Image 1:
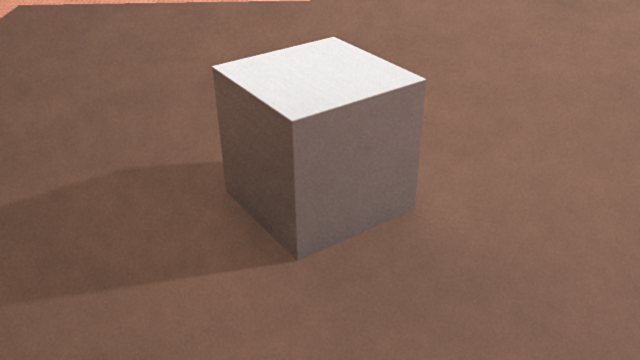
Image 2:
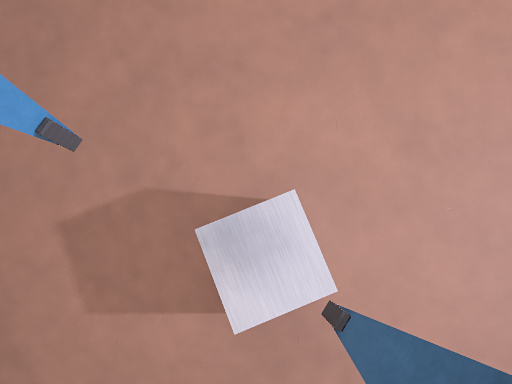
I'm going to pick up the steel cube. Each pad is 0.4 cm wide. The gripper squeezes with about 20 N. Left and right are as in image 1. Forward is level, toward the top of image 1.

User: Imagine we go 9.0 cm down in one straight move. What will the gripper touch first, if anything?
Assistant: Nothing
